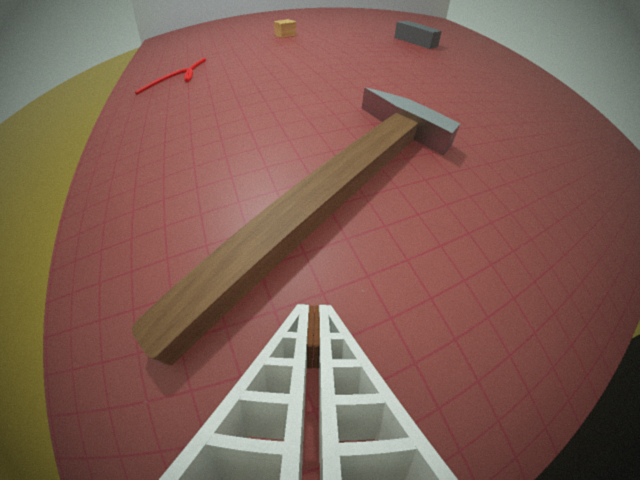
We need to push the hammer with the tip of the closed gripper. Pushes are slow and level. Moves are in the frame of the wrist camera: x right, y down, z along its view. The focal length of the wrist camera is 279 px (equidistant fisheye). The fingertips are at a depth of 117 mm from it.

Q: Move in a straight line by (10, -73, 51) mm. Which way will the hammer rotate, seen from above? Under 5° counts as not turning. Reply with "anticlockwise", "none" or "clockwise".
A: clockwise
